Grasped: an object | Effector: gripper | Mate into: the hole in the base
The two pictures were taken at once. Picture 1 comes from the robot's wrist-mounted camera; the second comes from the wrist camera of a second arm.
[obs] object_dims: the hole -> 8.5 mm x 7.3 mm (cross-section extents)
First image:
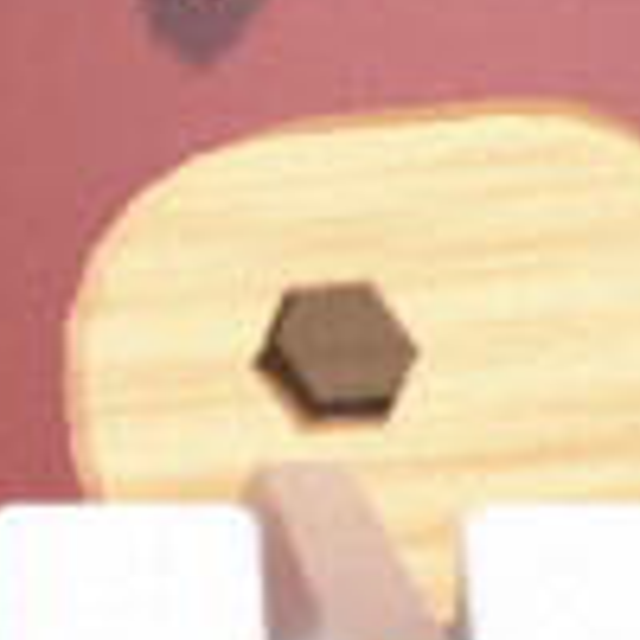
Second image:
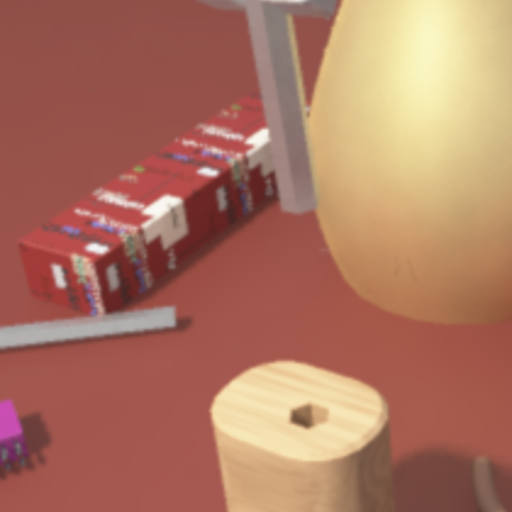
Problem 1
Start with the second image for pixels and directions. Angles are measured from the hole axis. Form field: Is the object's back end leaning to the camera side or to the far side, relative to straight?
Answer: The back end leans 4.8° to the far side.
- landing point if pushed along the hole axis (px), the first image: [343, 445]
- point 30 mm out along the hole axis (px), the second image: [294, 282]
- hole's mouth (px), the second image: [309, 414]
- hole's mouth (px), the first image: [334, 360]
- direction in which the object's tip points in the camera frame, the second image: [0.12, 0.85, 0.51]
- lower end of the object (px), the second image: [301, 205]
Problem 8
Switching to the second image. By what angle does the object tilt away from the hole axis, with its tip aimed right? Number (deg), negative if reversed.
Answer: 3.5
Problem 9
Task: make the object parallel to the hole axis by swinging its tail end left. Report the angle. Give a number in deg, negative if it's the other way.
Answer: -3.5
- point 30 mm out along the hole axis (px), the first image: [307, 407]
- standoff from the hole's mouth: 43.4 mm
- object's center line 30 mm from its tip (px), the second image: [272, 34]
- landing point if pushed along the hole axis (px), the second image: [321, 402]
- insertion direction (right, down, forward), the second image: [0.05, 0.82, 0.58]
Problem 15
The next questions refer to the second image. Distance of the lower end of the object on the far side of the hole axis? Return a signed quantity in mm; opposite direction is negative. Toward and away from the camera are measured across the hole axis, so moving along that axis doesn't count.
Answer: 3.4
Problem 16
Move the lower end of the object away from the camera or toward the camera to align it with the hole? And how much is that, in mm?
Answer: toward, 3.4 mm
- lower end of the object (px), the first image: [301, 535]
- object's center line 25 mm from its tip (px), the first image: [337, 618]
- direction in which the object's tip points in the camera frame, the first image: [0.00, 0.02, 1.00]
